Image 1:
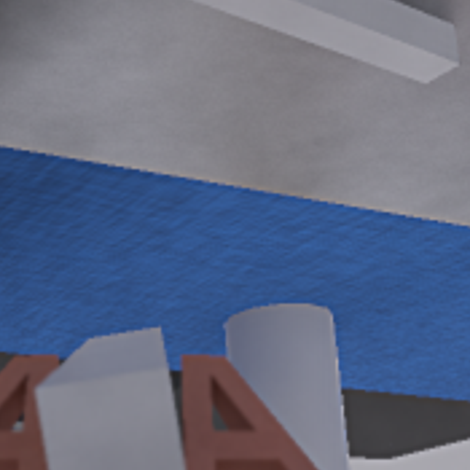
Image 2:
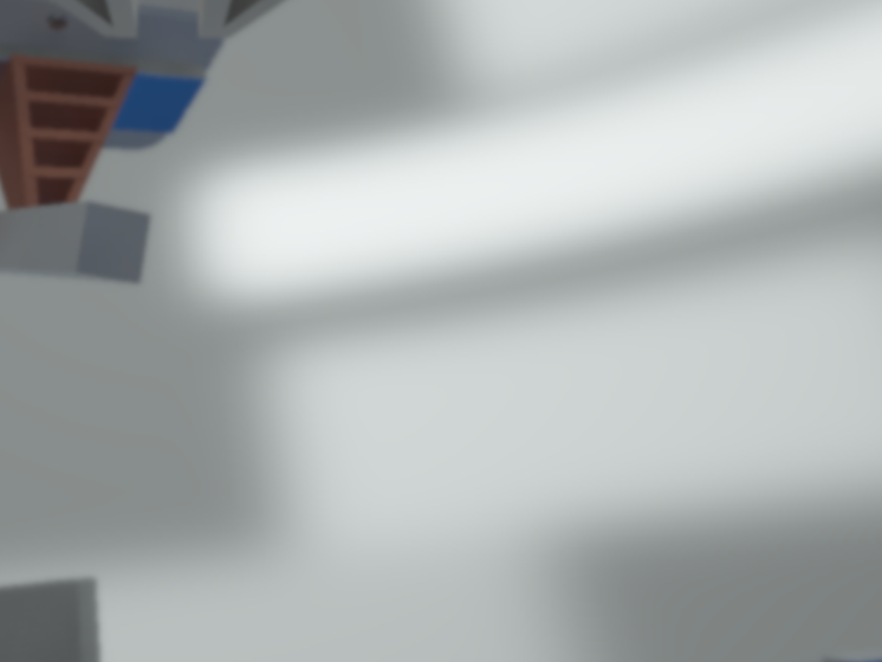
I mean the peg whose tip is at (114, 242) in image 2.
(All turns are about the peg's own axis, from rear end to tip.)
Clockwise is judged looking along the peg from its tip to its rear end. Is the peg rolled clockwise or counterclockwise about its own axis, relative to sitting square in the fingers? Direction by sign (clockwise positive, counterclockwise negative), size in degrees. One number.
9
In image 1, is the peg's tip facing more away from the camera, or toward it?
away
